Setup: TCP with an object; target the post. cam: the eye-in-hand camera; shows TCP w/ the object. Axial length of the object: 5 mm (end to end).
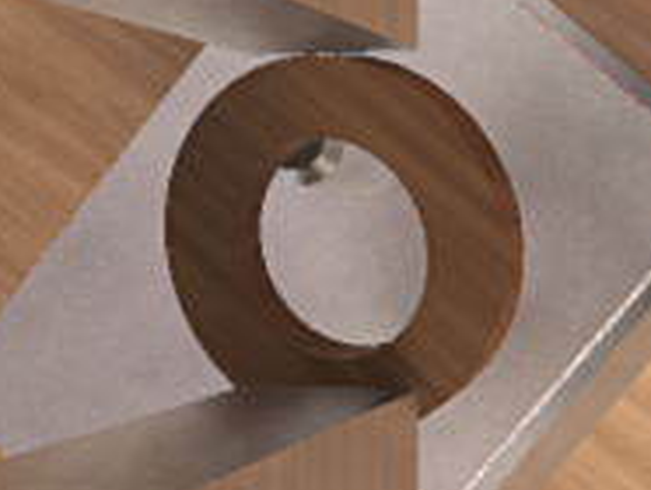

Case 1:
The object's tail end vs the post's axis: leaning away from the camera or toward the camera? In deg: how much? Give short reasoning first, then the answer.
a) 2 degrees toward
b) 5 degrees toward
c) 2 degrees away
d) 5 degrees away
Leading end at (352, 240)
10 mm back along its center line: (294, 261)
If it were straight, that would be at (304, 240)
The difference has a component of 8.9 px away from the camera
At about 10.38 px/mm, that's 8.9 / 10.38 = 0.9 mm
Its tail end leans asin(0.9 / 10) = 5° that way, so its leading end points toward the camera
Final answer: d
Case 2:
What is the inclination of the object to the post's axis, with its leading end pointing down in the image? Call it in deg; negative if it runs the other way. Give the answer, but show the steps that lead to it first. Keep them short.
Leading end at (352, 240)
10 mm back along its center line: (294, 261)
If it were straight, that would be at (304, 240)
The difference has a component of 21.9 px down in the image
At about 11.27 px/mm, that's 21.9 / 11.27 = 1.9 mm
Its tail end leans asin(1.9 / 10) = 11° that way, so its leading end points up in the image
Final answer: -11
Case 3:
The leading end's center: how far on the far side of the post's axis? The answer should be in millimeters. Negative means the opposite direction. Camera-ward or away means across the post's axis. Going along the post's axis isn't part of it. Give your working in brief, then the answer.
Leading end at (352, 240), post at (293, 136)
Gap along the axis ≈ 5.0 mm
Pushed straight on, it lands at (373, 240)
Its miss has a component of 92.2 px toward the camera
Scale that way ≈ 8.94 px/mm
Offset = 92.2 / 8.94 = 10.3 mm
Final answer: -10.3
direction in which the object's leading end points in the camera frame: [0.31, -0.15, 0.94]
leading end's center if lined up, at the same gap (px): (268, 131)
